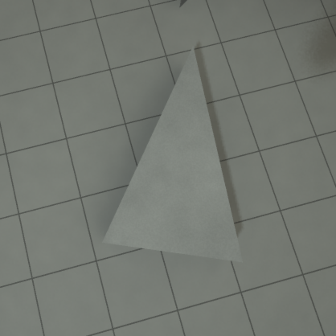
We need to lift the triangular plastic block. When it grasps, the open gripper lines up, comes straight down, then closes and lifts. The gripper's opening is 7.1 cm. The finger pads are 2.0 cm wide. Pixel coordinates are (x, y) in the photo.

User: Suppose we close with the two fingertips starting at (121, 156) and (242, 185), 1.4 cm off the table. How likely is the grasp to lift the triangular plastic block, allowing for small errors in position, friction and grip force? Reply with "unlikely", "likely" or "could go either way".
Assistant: likely
